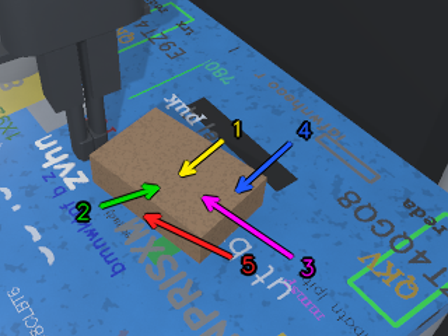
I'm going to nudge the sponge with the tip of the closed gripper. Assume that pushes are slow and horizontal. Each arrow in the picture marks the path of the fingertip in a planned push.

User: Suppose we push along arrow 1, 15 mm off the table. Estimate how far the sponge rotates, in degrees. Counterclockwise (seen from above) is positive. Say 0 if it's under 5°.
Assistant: 0
